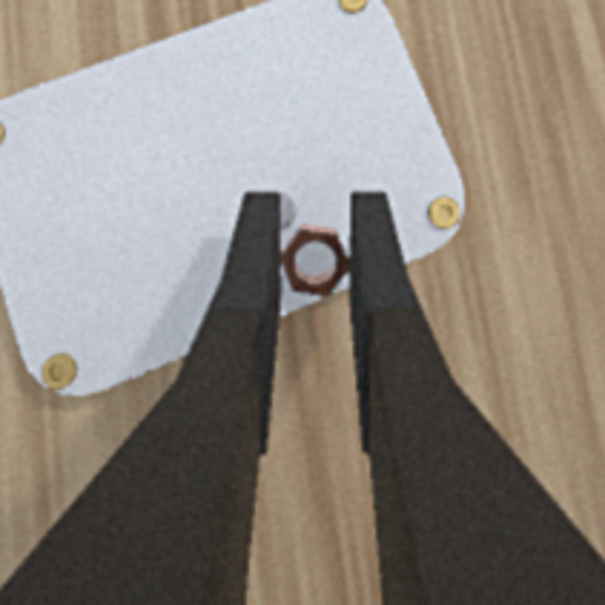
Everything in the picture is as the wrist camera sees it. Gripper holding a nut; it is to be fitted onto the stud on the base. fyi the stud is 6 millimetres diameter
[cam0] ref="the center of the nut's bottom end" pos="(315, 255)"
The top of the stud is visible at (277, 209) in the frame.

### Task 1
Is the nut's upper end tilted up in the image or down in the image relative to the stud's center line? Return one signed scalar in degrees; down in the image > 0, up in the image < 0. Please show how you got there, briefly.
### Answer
Bottom at (315, 255)
10 mm back along its center line: (315, 270)
If it were straight, that would be at (315, 255)
The difference has a component of 15.3 px down in the image
At about 7.1 px/mm, that's 15.3 / 7.1 = 2.2 mm
Its upper end leans asin(2.2 / 10) = 13° that way, so its bottom points up in the image
Answer: 13
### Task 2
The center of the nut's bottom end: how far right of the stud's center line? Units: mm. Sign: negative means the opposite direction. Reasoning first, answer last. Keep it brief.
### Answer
Bottom at (315, 255), stud at (277, 209)
Gap along the axis ≈ 1.9 mm
Pushed straight on, it lands at (315, 255)
Its miss has a component of 38.6 px right
Scale that way ≈ 6.21 px/mm
Offset = 38.6 / 6.21 = 6.2 mm
Answer: 6.2
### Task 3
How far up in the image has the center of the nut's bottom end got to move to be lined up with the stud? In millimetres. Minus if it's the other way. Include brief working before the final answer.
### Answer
Bottom at (315, 255), stud at (277, 209)
Gap along the axis ≈ 1.9 mm
Pushed straight on, it lands at (315, 255)
Its miss has a component of 46.5 px down in the image
Scale that way ≈ 6.33 px/mm
Offset = 46.5 / 6.33 = 7.3 mm
Answer: 7.3
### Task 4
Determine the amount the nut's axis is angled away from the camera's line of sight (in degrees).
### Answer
12°
